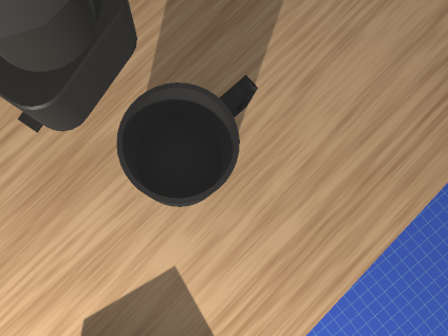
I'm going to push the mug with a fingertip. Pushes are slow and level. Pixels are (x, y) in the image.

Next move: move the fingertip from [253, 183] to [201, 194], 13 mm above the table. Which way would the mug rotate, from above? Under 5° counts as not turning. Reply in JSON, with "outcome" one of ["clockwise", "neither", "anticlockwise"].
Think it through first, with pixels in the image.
In the image, it goes mostly left.
The center of mass is at [184, 147]. Projected to the push's height, it's at [184, 152].
The push's line passes below the center of mass.
Pushing left, below the center of mass, turns it clockwise.
Answer: {"outcome": "clockwise"}
